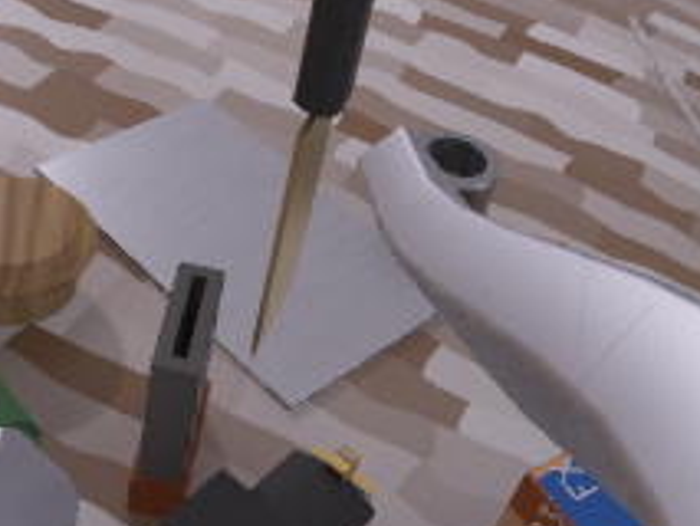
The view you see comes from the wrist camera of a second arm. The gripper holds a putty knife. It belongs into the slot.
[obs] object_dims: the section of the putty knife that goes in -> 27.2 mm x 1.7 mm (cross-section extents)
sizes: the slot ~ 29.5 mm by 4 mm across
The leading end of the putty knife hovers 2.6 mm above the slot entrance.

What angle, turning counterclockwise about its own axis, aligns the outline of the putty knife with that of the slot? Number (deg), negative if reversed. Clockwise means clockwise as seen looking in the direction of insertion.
+13

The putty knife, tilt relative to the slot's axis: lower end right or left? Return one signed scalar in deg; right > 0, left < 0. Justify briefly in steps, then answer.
Lower end at [270, 322]
50 mm back along its center line: [306, 167]
If it were straight, that would be at [306, 167]
The difference has a component of 0.0 px left
At about 4.53 px/mm, that's 0.0 / 4.53 = 0.0 mm
Its tail end leans asin(0.0 / 50) = 0° that way
=> 0

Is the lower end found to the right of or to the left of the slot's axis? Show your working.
Lower end at [270, 322], slot at [189, 315]
Gap along the axis ≈ 2.6 mm
Pushed straight in, it lands at [269, 329]
Its miss has a component of 80.5 px right
Scale that way ≈ 3.96 px/mm
Offset = 80.5 / 3.96 = 20.3 mm
=> right

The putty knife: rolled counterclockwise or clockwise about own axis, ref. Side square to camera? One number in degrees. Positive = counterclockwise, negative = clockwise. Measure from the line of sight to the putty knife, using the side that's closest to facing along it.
-11
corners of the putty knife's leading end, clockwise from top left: [286, 289], [289, 290], [253, 358], [250, 357]
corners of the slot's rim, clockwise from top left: [192, 274], [207, 277], [186, 359], [170, 355]
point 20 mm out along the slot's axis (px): [199, 258]
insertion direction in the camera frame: [-0.12, 0.69, 0.71]
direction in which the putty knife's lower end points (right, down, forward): [-0.12, 0.69, 0.71]
